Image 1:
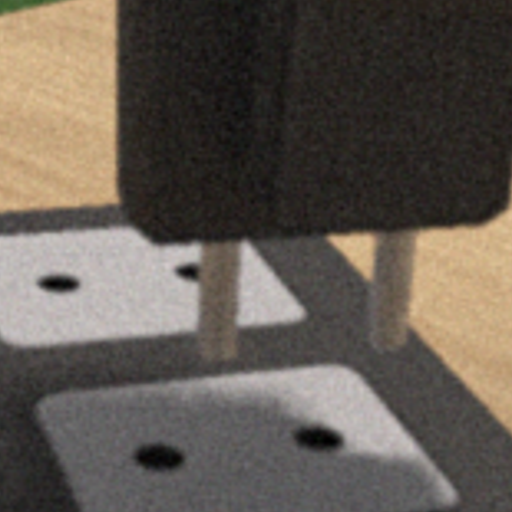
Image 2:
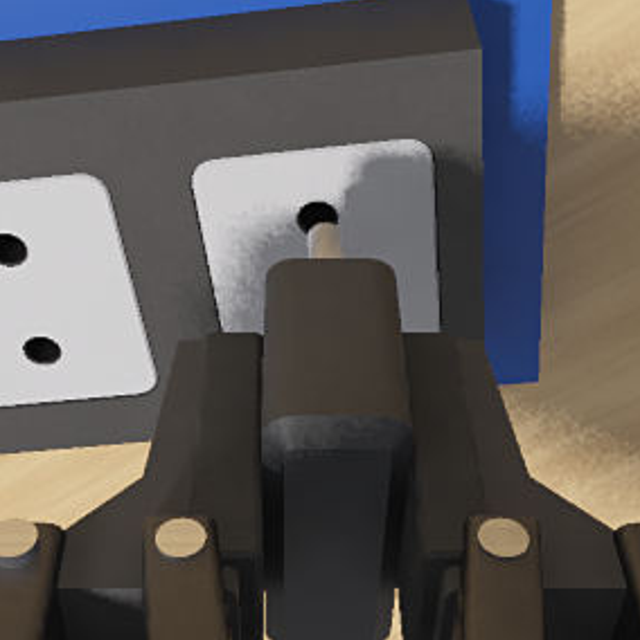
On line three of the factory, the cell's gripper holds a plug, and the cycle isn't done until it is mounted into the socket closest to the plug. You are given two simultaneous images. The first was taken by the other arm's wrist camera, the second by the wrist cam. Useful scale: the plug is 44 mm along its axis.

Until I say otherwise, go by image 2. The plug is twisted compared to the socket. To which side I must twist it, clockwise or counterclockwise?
Counterclockwise

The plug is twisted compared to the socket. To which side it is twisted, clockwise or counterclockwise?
Clockwise

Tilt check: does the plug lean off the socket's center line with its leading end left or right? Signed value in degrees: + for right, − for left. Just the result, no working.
0

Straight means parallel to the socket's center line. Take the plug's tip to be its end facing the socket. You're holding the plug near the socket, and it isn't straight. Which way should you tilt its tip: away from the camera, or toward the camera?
away

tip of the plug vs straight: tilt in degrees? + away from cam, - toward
-2°

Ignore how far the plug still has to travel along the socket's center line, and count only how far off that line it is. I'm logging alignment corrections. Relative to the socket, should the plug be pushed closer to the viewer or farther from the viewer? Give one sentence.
It should be pushed farther from the viewer.

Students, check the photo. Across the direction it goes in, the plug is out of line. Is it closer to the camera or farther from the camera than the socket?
Closer
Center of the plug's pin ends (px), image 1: (302, 348)
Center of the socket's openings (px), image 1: (240, 447)
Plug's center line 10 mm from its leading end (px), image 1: (307, 265)
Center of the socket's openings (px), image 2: (324, 273)
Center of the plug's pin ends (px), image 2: (323, 291)
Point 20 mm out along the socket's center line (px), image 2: (328, 364)
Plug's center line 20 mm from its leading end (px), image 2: (327, 399)
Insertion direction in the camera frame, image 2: [0.00, -0.66, 0.75]
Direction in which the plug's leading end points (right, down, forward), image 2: [0.00, -0.69, 0.72]
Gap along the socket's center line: 12.1 mm
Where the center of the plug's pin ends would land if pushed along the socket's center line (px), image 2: (321, 239)
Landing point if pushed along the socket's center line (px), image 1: (290, 442)
